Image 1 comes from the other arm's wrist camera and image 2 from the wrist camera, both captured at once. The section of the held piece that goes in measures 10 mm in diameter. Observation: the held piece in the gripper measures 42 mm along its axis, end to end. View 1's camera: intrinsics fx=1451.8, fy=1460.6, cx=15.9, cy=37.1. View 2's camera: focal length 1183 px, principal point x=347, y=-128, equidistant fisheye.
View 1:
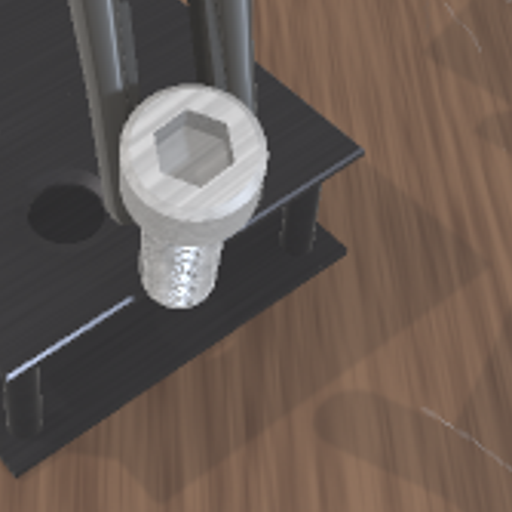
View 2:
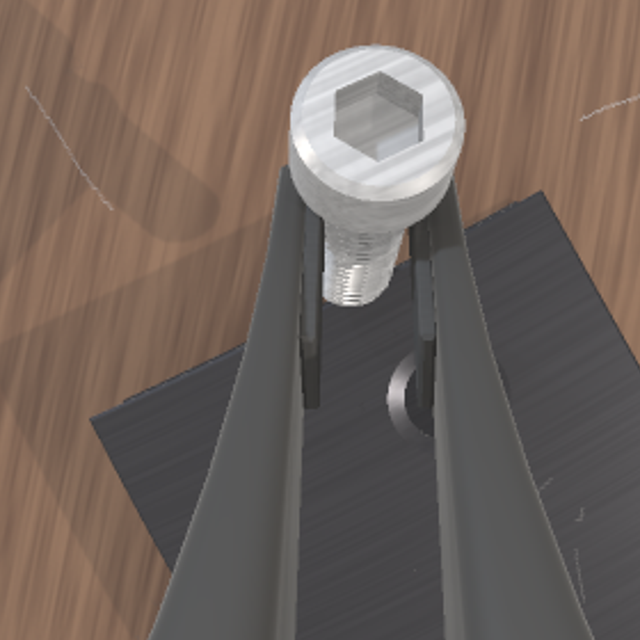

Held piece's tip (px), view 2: x=349, y=269
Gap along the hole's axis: 4 mm
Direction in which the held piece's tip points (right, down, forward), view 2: [-0.06, 0.62, 0.78]
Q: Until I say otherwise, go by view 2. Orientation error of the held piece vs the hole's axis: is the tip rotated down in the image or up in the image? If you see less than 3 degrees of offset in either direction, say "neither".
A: Down
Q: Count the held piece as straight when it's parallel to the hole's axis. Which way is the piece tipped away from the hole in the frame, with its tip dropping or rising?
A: dropping
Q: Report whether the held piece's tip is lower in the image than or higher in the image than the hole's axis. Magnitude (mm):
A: Higher, 16 mm
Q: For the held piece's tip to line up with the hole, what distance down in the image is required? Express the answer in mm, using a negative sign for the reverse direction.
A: +16
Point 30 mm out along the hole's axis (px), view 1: x=61, y=54
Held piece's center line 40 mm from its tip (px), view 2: x=377, y=123
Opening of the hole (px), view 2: x=449, y=398
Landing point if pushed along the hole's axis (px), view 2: x=349, y=269
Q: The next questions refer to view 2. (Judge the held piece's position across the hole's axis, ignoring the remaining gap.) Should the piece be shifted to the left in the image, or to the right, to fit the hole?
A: It should be shifted to the right.
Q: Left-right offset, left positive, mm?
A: 12 mm
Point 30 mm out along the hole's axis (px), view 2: x=475, y=430
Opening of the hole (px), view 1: x=66, y=209
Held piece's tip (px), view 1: x=177, y=273
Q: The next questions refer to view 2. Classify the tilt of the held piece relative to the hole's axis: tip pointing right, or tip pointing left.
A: Left
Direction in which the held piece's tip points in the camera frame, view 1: [0.06, 0.46, 0.89]
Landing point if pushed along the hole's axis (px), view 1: x=176, y=290
